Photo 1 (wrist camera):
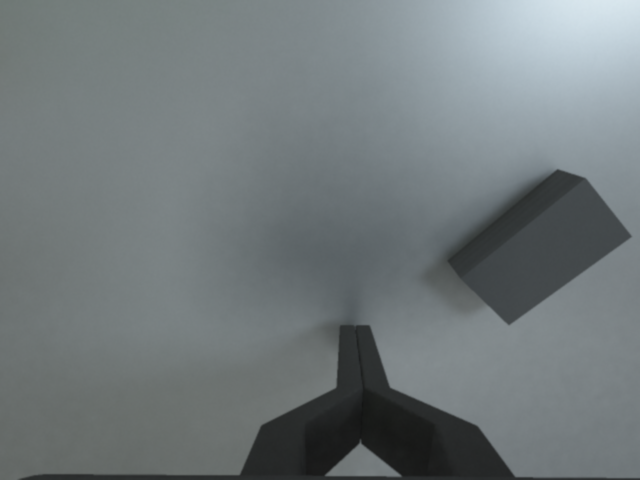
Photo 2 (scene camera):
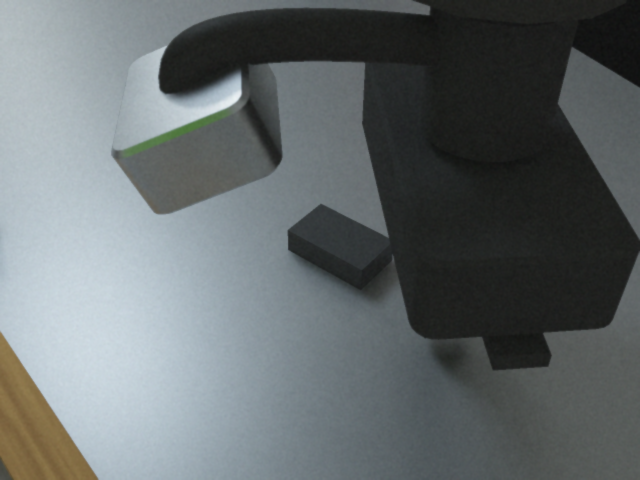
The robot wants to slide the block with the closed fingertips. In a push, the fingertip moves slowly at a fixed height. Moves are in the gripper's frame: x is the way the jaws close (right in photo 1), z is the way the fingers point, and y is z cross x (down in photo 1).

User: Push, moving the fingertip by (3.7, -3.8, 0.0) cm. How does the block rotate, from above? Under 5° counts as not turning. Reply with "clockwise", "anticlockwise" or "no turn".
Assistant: clockwise

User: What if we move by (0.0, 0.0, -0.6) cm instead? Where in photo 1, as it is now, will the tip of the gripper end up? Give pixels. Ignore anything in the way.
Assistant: (355, 363)
